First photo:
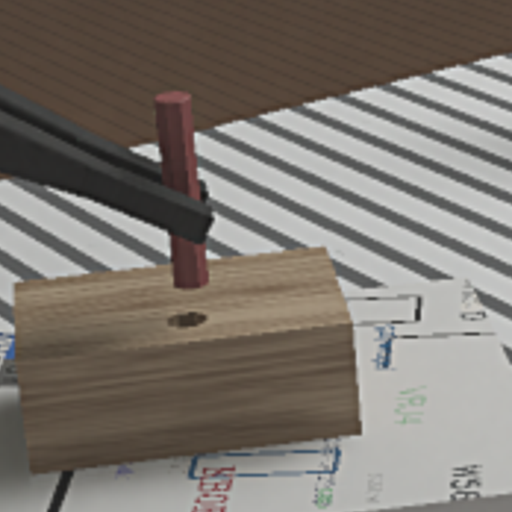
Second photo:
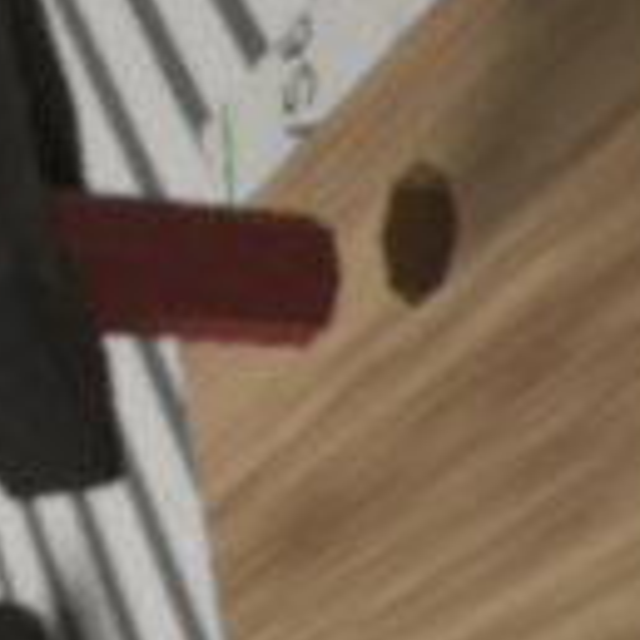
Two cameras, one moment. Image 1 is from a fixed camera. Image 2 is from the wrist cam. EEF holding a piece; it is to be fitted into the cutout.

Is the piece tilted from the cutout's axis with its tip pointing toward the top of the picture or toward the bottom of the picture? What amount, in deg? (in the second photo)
Down, 0.4°
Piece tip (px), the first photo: (191, 283)
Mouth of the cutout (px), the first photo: (187, 320)
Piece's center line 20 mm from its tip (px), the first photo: (182, 198)
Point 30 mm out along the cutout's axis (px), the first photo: (173, 191)
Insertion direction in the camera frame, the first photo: [0.08, 0.92, 0.39]
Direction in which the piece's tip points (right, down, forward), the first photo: [0.08, 0.91, 0.40]
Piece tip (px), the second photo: (312, 281)
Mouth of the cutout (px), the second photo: (417, 233)
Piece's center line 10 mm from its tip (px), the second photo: (163, 268)
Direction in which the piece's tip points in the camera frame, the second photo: [0.83, 0.02, 0.56]
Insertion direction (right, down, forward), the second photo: [0.83, 0.02, 0.56]
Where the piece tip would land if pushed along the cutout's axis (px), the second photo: (411, 289)
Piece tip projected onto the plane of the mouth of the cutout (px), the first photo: (194, 314)
